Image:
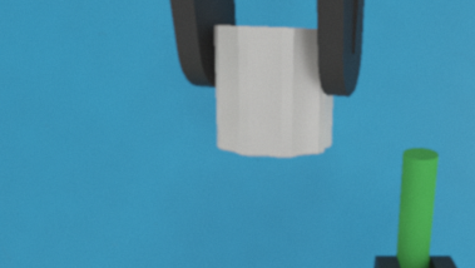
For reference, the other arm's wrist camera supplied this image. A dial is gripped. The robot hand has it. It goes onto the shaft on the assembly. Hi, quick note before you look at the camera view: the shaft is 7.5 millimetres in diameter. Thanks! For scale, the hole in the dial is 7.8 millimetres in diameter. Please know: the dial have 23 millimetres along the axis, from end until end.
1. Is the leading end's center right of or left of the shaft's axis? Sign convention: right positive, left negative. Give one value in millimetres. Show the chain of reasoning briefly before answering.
Leading end at (274, 145), shaft at (420, 153)
Gap along the axis ≈ 1.9 mm
Pushed straight on, it lands at (274, 154)
Its miss has a component of 146.0 px left
Scale that way ≈ 4.77 px/mm
Offset = 146.0 / 4.77 = 30.6 mm
Answer: -30.6

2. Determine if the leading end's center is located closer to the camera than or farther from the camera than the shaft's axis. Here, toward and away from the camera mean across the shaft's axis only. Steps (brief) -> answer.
Leading end at (274, 145), shaft at (420, 153)
Gap along the axis ≈ 1.9 mm
Pushed straight on, it lands at (274, 154)
Its miss has a component of 2.7 px closer to the camera
Scale that way ≈ 1.7 px/mm
Offset = 2.7 / 1.7 = 1.6 mm
Answer: closer

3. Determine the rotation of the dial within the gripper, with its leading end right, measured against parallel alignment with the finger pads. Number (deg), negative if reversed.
0

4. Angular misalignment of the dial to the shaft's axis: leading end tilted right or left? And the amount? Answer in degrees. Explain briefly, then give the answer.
Leading end at (274, 145)
20 mm back along its center line: (274, 45)
If it were straight, that would be at (270, 47)
The difference has a component of 2.4 px right
At about 5.1 px/mm, that's 2.4 / 5.1 = 0.5 mm
Its rear end leans asin(0.5 / 20) = 1° that way, so its leading end points left
Answer: left, 1 degree

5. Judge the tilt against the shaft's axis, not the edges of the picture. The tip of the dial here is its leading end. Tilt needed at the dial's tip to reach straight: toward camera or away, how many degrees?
Away, 9°

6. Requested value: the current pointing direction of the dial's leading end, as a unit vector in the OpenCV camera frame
[-0.03, 0.96, 0.29]

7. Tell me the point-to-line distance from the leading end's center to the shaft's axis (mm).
30.7 mm
